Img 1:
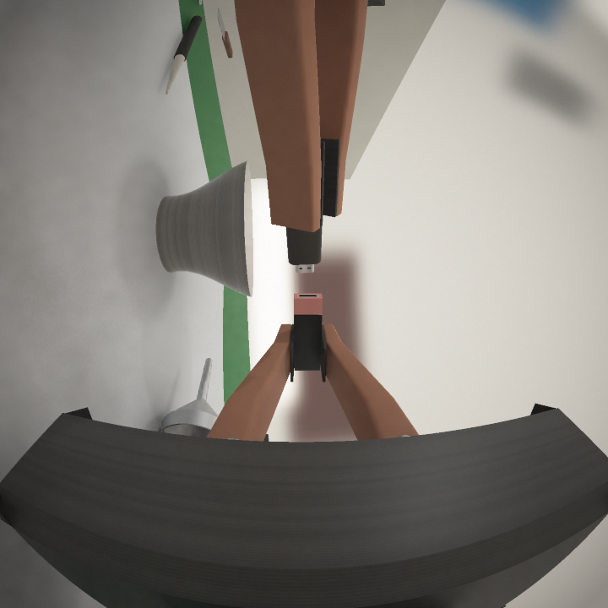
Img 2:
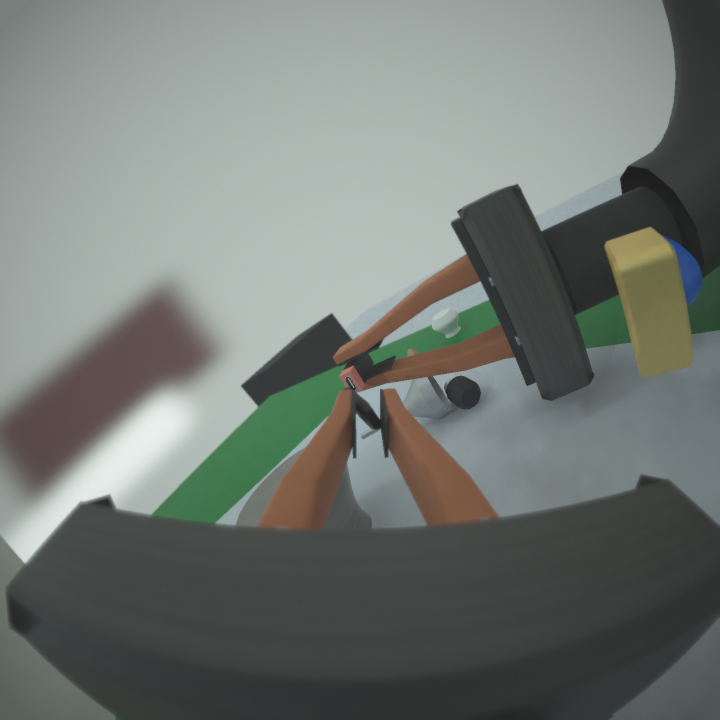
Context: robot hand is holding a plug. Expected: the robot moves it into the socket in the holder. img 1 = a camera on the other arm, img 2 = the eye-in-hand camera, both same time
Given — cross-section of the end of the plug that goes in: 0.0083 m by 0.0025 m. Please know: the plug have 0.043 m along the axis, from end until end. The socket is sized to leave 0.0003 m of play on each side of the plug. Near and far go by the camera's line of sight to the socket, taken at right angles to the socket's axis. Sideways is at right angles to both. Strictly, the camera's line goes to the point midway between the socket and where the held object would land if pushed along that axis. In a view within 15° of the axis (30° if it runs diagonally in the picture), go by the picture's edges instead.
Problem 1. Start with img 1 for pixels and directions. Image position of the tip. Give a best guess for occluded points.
(304, 271)

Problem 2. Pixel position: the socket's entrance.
(308, 295)

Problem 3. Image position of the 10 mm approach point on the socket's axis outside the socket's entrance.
(308, 275)

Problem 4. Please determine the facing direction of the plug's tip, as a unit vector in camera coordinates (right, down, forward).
[0.02, 0.60, 0.80]

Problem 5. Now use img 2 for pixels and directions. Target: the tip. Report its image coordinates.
(348, 395)

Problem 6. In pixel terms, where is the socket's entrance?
(350, 383)

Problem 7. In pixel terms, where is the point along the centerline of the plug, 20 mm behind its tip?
(358, 405)

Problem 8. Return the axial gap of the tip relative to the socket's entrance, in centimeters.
1.21

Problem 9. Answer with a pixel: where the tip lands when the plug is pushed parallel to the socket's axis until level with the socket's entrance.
(353, 385)

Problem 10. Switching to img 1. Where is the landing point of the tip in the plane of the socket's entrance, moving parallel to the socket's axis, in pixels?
(304, 296)

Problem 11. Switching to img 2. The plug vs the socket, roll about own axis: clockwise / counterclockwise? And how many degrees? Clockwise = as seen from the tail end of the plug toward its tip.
2° counterclockwise

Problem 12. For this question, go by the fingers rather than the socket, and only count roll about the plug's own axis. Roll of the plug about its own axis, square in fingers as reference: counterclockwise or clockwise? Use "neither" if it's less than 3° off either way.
counterclockwise

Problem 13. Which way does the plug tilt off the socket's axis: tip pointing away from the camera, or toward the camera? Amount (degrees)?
26° away

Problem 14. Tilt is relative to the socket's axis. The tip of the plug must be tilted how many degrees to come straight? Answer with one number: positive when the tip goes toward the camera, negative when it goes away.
+26°

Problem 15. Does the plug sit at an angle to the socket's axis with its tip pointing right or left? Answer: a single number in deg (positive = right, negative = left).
-19

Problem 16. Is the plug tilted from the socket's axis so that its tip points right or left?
left

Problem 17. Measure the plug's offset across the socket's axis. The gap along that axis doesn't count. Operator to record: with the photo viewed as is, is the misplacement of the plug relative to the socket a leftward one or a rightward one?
Rightward

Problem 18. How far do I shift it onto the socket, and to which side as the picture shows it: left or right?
1.7 mm to the left
